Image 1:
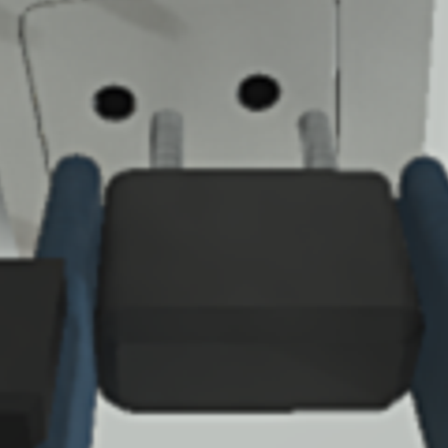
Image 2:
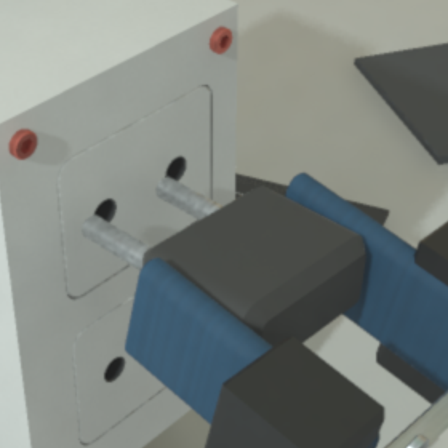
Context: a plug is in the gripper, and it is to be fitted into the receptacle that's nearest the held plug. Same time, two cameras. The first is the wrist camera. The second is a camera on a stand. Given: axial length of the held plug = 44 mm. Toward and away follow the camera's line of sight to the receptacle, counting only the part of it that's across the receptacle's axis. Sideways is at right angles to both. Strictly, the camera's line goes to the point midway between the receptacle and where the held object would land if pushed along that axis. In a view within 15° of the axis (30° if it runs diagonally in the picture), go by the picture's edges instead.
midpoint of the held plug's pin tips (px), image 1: x=240, y=121
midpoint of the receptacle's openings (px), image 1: x=186, y=98
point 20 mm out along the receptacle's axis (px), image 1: x=189, y=193
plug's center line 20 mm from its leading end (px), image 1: x=248, y=221
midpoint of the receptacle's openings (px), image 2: x=141, y=191
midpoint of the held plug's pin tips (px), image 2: x=126, y=205
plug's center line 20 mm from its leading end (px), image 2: x=206, y=250
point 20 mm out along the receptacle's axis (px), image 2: x=218, y=235
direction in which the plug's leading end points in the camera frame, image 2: [-0.74, -0.38, 0.55]
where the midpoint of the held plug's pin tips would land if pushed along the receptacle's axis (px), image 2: x=114, y=198
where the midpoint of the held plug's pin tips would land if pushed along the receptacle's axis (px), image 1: x=239, y=107
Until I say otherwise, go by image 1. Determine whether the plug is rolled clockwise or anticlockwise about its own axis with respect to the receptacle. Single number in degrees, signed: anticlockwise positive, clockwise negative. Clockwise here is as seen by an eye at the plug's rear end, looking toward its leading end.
-4.8
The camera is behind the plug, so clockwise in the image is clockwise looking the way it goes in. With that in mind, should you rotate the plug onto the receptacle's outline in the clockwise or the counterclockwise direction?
Rotate it in the counterclockwise direction.
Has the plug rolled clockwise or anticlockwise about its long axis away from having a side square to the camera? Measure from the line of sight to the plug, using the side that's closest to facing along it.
clockwise
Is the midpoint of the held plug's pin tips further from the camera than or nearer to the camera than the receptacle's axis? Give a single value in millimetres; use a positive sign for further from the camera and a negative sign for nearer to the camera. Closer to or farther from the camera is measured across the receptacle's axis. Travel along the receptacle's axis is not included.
+2
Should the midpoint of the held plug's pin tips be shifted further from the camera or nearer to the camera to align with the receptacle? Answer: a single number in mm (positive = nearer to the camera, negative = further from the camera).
+2
